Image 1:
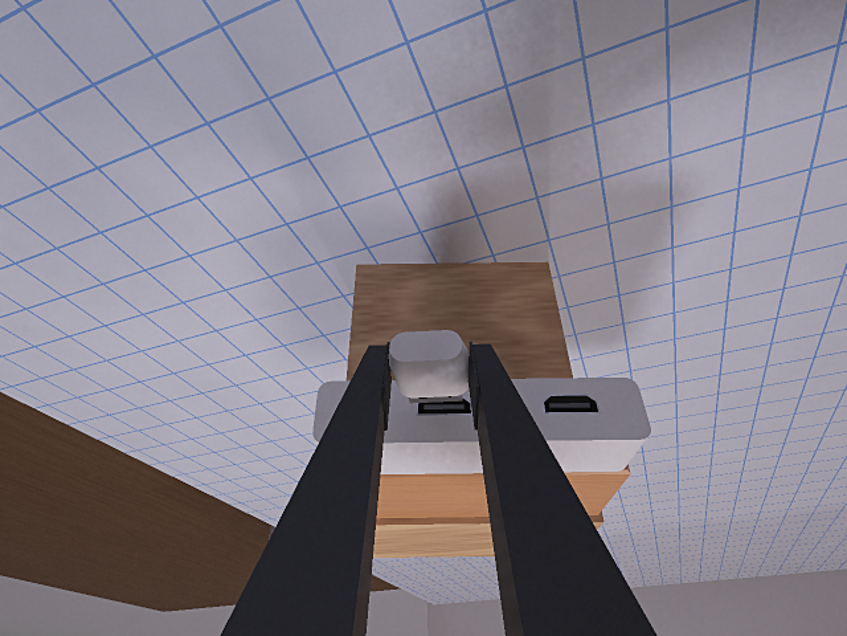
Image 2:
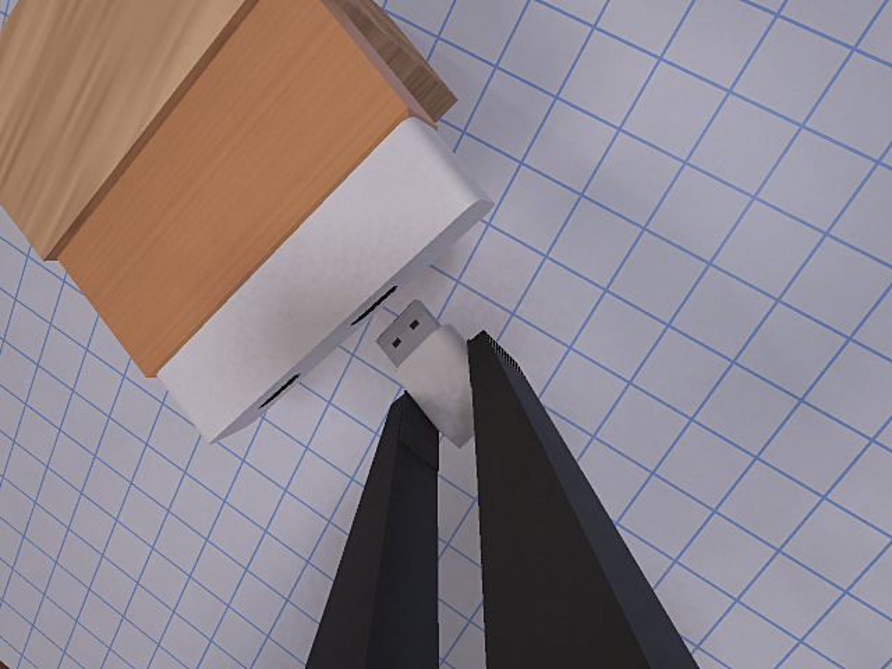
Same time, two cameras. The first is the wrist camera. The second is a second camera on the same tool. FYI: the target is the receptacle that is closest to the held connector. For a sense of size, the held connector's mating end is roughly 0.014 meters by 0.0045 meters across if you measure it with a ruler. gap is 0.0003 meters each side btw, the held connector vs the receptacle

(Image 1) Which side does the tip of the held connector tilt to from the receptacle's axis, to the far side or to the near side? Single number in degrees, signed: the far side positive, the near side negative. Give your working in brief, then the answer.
If it were straight, the held connector would be seen about 30° from end-on
It's seen about 20° from end-on
Its back end leans 30 - 20 = 10° to the near side, so its tip points to the far side
=> 10
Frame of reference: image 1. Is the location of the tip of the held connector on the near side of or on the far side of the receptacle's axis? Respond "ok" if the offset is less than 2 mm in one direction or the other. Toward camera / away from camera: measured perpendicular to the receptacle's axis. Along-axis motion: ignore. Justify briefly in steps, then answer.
Image 1: tip at (436, 394), receptacle at (444, 405)
Image 2: tip at (398, 320), receptacle at (375, 305)
Let g be the gap along the axis, d the offset away from image 1's camera, and s the offset to the right in image 1
s ≈ -2.3 mm
In image 1 it looks 2.8 mm out along the axis: 0.48 g + 0.88 d + 0.01 s = 2.8
In image 2 it looks 6.1 mm out along the axis: 0.98 g + 0.17 d + 0.06 s = 6.1
Solving: g = 6.4 mm, d = -0.3 mm
=> ok
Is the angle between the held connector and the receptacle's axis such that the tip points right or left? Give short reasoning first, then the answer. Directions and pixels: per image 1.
Tip at (436, 394)
30 mm back along its center line: (426, 349)
If it were straight, that would be at (438, 327)
The difference has a component of 10.5 px left
At about 4.5 px/mm, that's 10.5 / 4.5 = 2.3 mm
Its back end leans asin(2.3 / 30) = 4° that way, so its tip points right
=> Right
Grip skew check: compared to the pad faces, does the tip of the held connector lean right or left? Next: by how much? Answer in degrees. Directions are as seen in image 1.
Right, 5°
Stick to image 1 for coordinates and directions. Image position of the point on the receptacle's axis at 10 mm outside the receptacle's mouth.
(445, 387)
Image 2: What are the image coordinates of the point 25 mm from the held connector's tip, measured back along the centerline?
(466, 402)
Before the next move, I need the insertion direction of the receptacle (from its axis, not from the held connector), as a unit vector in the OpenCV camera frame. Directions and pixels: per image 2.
[-0.62, -0.78, 0.06]
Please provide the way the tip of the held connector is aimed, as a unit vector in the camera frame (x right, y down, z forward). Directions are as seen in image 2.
[-0.62, -0.74, 0.26]
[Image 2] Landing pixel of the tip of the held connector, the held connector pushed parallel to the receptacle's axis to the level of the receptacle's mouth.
(382, 299)
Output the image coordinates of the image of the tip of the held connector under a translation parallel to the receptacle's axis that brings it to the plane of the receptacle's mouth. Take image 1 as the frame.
(435, 405)
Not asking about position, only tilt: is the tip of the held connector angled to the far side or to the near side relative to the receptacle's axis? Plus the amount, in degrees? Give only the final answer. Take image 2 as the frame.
Far side, 12°
